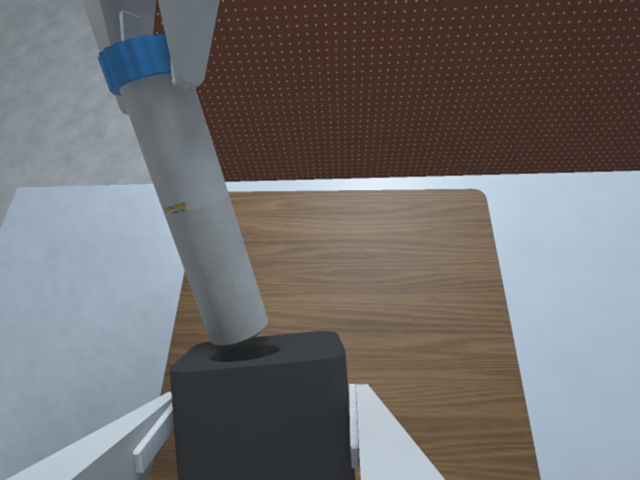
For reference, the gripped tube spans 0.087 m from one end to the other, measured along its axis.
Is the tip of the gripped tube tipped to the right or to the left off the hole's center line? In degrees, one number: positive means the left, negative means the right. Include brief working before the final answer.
Tip at [240, 331]
50 mm back along its center line: [189, 182]
If it were straight, that would be at [228, 179]
The difference has a component of 36.7 px to the left
At about 3.31 px/mm, that's 36.7 / 3.31 = 11.1 mm
Its rear end leans asin(11.1 / 50) = 13° that way, so its tip points to the right
So: -13

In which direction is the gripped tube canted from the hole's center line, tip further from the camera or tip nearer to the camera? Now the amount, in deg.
Further, 12 deg

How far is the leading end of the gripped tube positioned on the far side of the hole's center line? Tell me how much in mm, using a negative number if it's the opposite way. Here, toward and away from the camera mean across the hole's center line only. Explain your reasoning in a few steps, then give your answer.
Tip at [240, 331], hole at [245, 350]
Gap along the axis ≈ 3.6 mm
Pushed straight in, it lands at [241, 342]
Its miss has a component of 8.6 px further from the camera
Scale that way ≈ 0.72 px/mm
Offset = 8.6 / 0.72 = 11.9 mm
So: 11.9
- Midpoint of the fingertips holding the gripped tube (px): [158, 100]
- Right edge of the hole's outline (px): [279, 346]
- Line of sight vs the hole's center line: 77 deg
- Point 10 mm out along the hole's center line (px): [242, 317]
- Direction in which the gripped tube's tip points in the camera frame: [0.25, 0.94, 0.25]
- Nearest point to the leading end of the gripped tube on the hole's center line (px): [244, 338]
